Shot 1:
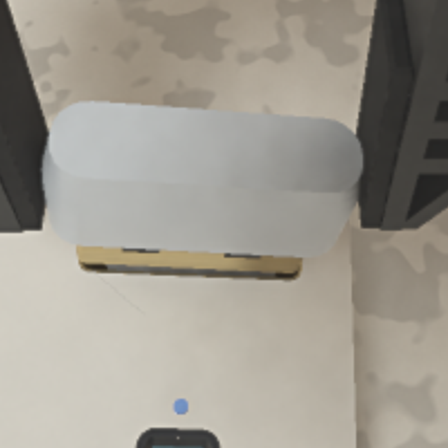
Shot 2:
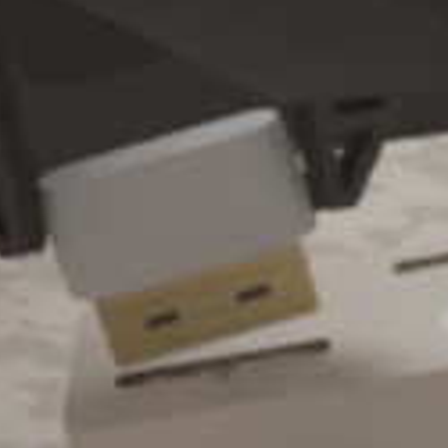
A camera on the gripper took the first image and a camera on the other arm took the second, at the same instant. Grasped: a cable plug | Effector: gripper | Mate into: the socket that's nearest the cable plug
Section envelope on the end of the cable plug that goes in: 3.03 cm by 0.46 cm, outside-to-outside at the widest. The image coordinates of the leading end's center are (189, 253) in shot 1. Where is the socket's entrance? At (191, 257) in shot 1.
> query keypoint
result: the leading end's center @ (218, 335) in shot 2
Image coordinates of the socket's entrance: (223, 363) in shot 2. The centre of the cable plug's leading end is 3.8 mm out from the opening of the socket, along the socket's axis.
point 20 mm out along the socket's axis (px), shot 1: (187, 189)
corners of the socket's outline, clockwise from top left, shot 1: (84, 237), (298, 246), (298, 278), (80, 269)
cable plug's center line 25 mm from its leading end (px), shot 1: (206, 162)
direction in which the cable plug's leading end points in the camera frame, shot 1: [-0.13, 0.46, 0.88]
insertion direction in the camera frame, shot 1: [-0.03, 0.47, 0.88]
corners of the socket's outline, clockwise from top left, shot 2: (118, 375), (328, 338), (330, 350), (117, 388)
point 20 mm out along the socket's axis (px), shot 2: (195, 231)
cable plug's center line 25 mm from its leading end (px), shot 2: (164, 172)
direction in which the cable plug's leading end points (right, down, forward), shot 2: [0.26, 0.85, 0.47]
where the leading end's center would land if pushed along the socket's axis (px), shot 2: (223, 360)
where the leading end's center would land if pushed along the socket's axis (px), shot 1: (190, 264)
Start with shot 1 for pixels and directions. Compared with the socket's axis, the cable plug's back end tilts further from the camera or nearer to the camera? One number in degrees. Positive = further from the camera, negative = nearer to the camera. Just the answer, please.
-1
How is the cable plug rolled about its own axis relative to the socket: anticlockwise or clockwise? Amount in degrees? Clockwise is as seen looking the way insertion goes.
anticlockwise, 2°
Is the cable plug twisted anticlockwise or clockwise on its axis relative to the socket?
anticlockwise
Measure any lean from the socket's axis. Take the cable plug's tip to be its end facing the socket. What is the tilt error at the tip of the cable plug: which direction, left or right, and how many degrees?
Left, 6°
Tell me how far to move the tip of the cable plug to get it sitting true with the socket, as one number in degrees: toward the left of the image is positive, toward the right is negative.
-6°
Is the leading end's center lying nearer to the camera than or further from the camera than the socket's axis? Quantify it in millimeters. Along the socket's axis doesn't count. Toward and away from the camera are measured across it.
nearer, 1.0 mm
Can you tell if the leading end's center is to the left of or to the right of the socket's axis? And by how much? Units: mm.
left, 0.2 mm
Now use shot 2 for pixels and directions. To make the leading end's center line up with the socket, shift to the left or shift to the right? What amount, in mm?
left, 0.1 mm
